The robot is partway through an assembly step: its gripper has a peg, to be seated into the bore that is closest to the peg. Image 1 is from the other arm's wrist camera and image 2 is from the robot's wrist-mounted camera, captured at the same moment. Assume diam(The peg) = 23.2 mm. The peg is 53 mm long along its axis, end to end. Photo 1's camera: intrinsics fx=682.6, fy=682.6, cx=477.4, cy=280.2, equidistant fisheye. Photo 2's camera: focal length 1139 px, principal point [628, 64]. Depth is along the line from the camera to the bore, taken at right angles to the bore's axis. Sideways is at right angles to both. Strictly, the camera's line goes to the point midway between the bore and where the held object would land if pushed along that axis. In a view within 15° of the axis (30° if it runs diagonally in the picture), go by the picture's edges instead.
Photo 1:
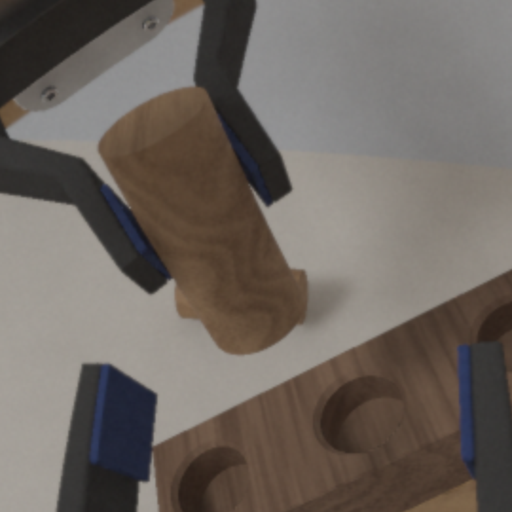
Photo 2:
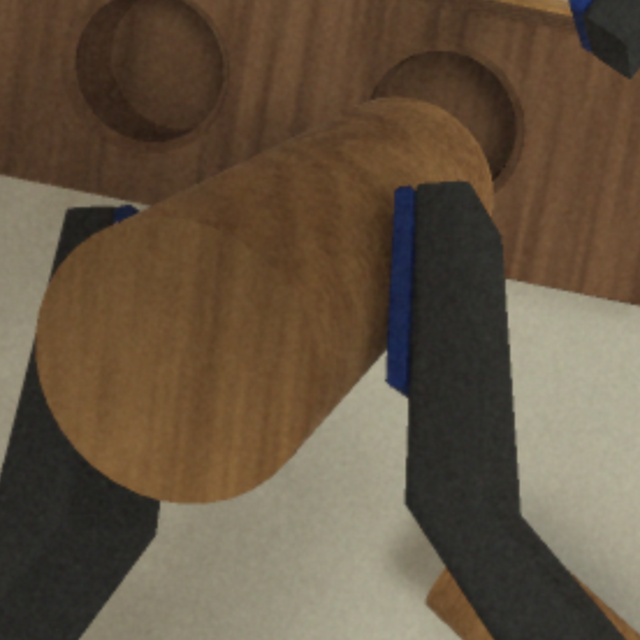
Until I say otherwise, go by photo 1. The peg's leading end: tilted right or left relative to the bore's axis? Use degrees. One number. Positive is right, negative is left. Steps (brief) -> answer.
Leading end at [257, 315]
50 mm back along its center line: [157, 131]
If it were straight, that would be at [136, 147]
The difference has a component of 26.1 px right
At about 5.37 px/mm, that's 26.1 / 5.37 = 4.9 mm
Its tail end leans asin(4.9 / 50) = 6° that way, so its leading end points left
Answer: -6

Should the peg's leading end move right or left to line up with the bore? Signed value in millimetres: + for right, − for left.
5.7

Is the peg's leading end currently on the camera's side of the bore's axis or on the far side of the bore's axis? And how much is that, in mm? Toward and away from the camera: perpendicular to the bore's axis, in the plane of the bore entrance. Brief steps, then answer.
Photo 1: leading end at [257, 315], bore at [358, 410]
Photo 2: leading end at [401, 190], bore at [438, 128]
Let g be the gap along the axis, d the offset away from photo 1's camera, and s the offset to the right in photo 1
s ≈ -5.7 mm
In photo 1 it looks 30.7 mm out along the axis: 0.63 g + 0.77 d + 0.02 s = 30.7
In photo 2 it looks 2.9 mm across the axis (down is positive): 0.82 d - 0.57 s = 2.9
Solving: g = 49.4 mm, d = -0.4 mm
Answer: camera's side, 0.4 mm

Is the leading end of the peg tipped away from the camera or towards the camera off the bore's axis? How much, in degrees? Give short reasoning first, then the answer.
Leading end at [257, 315]
50 mm back along its center line: [157, 131]
If it were straight, that would be at [136, 147]
The difference has a component of 2.2 px away from the camera
At about 1.99 px/mm, that's 2.2 / 1.99 = 1.1 mm
Its tail end leans asin(1.1 / 50) = 1° that way, so its leading end points towards the camera
Answer: towards, 1°
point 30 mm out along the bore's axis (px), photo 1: [312, 348]
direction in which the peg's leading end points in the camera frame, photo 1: [0.19, 0.71, 0.68]
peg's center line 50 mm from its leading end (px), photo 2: [191, 349]
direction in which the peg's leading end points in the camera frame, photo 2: [0.14, -0.14, 0.98]
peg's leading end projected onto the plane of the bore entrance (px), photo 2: [472, 123]
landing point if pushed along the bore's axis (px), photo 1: [343, 423]
